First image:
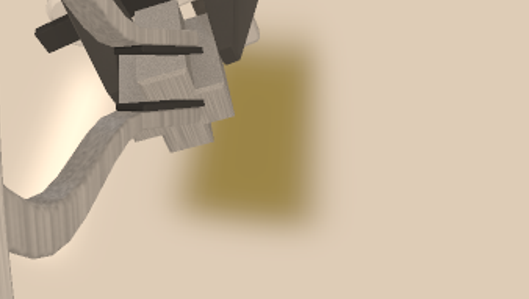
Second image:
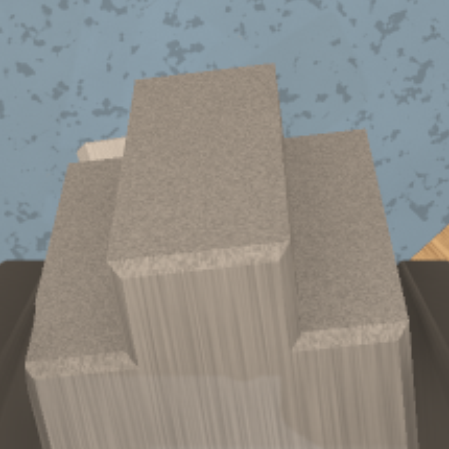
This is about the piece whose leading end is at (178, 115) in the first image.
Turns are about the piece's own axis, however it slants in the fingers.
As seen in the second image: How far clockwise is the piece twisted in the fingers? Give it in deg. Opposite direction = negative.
-7
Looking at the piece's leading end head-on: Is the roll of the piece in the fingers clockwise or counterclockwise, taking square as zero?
clockwise
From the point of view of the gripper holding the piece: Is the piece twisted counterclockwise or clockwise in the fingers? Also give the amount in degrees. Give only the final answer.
7 degrees counterclockwise
